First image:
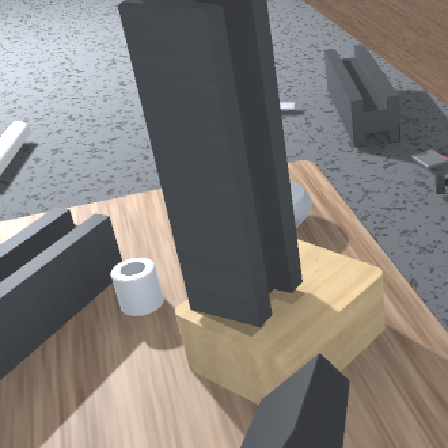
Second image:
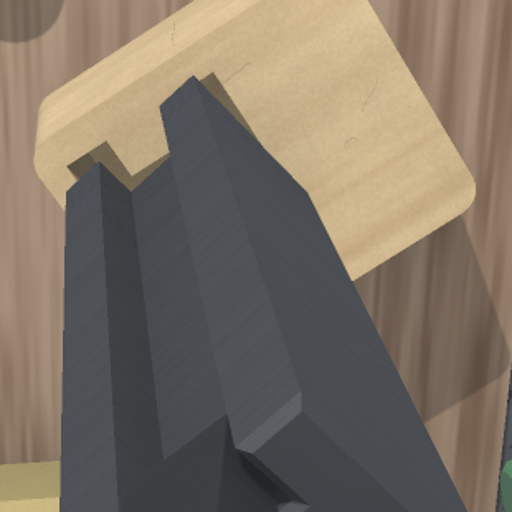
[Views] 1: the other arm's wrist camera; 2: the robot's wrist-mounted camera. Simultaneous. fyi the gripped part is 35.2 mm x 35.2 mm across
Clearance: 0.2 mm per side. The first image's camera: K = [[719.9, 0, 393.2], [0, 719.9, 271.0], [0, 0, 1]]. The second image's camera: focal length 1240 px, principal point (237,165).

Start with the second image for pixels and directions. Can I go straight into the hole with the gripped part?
Not yet. Roll the gripped part 10 deg clockwise, as seen from its rear end. Then guide it straight in.
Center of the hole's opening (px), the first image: (249,301)
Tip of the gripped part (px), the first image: (248,297)
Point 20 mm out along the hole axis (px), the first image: (242,263)
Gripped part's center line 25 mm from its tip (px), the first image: (239,249)
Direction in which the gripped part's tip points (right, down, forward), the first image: [0.03, 0.83, 0.56]
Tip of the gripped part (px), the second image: (187,190)
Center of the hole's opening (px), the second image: (186,187)
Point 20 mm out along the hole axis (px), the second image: (195,223)
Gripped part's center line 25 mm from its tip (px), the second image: (199,236)
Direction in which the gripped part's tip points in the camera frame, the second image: [-0.12, -0.33, 0.94]
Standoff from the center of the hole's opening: 2 mm
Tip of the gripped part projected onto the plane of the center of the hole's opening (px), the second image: (187,186)
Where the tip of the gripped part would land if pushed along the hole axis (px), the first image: (248,301)
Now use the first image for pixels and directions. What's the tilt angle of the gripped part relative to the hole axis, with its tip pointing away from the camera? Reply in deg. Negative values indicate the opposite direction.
0
